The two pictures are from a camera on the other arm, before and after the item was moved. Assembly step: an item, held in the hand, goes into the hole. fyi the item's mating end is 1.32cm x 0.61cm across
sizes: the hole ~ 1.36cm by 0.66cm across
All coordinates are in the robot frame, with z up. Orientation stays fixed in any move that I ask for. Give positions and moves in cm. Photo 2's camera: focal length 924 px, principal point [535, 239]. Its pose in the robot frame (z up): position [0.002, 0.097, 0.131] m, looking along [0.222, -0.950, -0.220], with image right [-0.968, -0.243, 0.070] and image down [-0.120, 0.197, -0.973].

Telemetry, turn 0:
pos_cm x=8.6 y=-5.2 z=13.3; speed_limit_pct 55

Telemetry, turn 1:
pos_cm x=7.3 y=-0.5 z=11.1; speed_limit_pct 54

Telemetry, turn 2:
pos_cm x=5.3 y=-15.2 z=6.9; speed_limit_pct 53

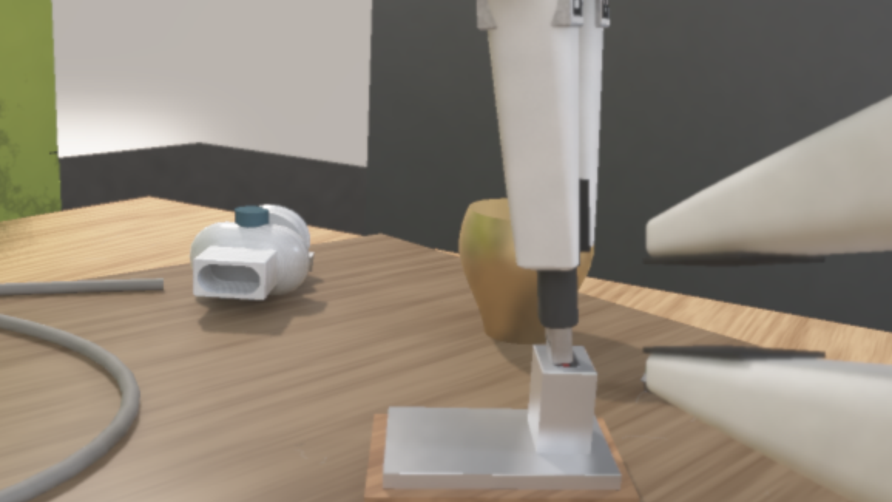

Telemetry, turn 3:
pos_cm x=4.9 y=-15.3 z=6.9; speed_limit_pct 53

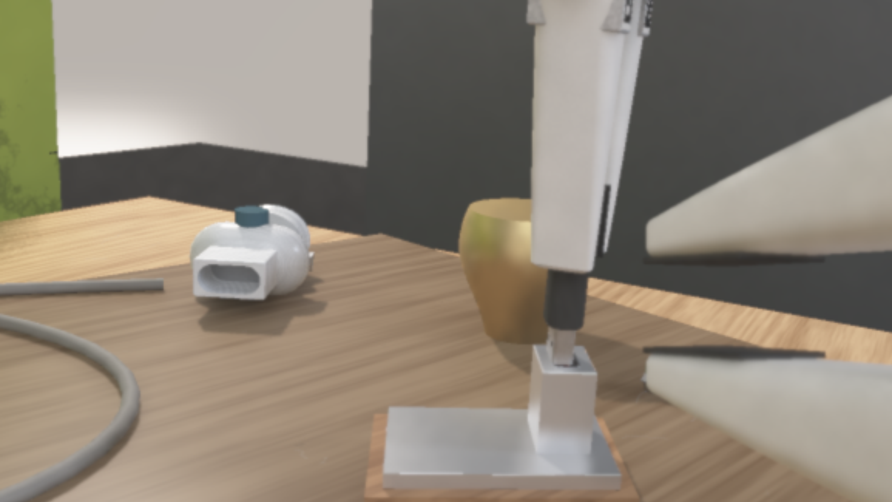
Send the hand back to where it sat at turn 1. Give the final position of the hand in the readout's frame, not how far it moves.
x=7.3 y=-0.5 z=11.1
